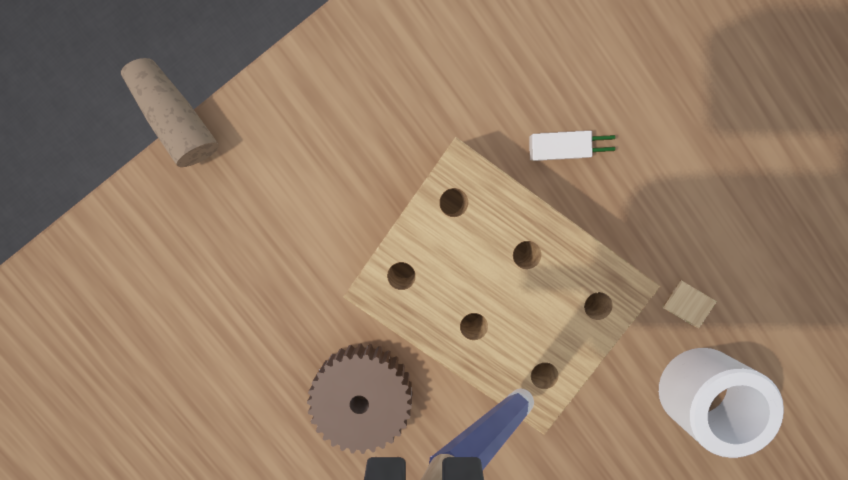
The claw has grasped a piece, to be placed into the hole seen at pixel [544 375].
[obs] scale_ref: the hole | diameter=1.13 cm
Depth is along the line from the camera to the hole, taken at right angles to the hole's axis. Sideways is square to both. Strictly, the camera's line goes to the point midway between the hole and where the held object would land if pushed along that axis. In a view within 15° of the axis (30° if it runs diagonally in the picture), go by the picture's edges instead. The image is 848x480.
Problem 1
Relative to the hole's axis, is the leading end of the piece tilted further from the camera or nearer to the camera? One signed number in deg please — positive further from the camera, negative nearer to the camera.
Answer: 25
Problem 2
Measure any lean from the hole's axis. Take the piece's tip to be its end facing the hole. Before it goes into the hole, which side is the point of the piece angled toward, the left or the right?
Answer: It's angled toward the right.
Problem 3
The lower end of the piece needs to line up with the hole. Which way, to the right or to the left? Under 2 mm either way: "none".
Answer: Right
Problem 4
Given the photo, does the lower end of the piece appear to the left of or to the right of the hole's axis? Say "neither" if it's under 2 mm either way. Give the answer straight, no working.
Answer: Left
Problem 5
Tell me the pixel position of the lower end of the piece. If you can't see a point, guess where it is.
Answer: (522, 400)
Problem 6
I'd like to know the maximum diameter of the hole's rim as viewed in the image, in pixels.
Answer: 28
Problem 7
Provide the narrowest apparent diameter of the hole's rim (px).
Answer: 26
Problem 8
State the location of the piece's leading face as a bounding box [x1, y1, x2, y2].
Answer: [512, 391, 531, 410]
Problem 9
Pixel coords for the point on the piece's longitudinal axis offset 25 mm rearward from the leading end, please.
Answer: (509, 413)
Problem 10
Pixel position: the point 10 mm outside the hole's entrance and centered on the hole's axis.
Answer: (551, 386)
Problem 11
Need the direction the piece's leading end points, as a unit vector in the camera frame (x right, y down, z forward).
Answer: [0.38, 0.17, 0.91]
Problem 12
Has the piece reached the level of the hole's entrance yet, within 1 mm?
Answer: No
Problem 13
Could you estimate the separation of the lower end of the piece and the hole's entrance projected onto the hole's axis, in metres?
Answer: 0.0093
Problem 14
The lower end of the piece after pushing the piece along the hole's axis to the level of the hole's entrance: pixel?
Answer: (516, 389)
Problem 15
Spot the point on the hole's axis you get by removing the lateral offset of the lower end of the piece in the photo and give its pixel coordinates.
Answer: (551, 386)
